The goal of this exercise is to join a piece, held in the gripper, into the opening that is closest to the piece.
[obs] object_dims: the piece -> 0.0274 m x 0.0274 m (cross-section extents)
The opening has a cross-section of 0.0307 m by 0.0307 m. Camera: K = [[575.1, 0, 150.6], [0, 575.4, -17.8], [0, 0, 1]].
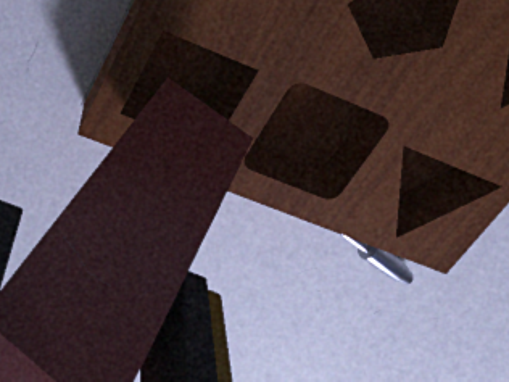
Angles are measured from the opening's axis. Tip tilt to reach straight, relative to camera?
3° away from the camera.
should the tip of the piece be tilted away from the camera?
yes
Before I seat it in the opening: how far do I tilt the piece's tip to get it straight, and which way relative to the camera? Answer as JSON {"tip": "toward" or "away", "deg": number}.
{"tip": "away", "deg": 3}
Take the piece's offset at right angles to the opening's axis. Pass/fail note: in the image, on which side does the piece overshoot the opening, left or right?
Left
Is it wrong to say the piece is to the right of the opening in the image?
Yes
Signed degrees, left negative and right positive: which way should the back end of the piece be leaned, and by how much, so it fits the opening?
+26°
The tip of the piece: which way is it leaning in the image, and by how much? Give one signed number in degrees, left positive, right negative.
-26°
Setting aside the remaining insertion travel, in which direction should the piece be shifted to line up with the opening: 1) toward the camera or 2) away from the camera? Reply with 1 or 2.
1
